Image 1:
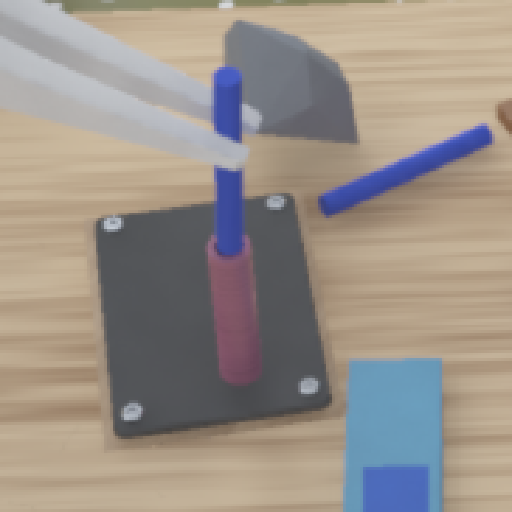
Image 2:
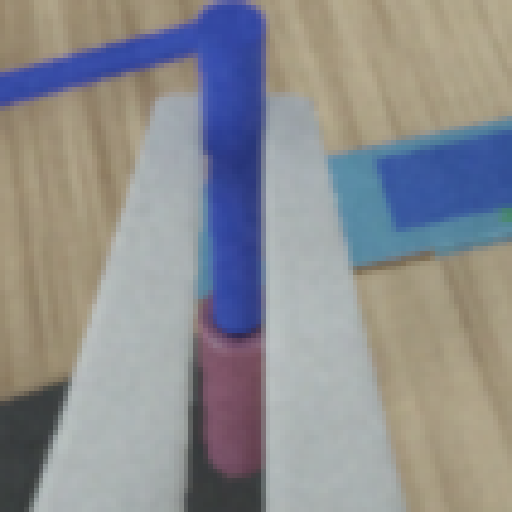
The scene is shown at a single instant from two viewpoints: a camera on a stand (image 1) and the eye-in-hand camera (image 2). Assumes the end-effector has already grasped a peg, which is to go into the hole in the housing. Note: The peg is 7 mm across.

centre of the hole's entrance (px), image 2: (238, 314)
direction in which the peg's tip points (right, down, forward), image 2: [0.00, 0.62, 0.78]
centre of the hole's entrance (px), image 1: (229, 245)
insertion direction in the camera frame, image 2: [-0.01, 0.58, 0.81]
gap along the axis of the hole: 0 mm
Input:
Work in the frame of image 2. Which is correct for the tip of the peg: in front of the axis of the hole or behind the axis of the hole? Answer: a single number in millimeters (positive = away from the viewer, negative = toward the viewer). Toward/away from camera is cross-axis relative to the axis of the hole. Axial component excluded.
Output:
0
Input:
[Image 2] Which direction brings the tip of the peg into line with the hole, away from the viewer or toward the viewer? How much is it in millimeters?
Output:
0 mm
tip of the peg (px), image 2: (238, 311)
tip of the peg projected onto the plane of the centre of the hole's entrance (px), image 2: (238, 313)
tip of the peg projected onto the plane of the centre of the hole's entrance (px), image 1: (230, 245)
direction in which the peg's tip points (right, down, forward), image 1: [-0.07, 0.76, 0.64]
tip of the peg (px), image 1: (230, 244)
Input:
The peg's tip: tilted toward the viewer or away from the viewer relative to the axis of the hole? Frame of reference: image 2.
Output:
toward
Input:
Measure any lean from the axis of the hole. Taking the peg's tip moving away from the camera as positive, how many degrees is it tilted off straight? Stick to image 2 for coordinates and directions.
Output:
-3°
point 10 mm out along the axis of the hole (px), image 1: (226, 218)
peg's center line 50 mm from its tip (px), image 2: (232, 74)
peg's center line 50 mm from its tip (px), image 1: (227, 100)
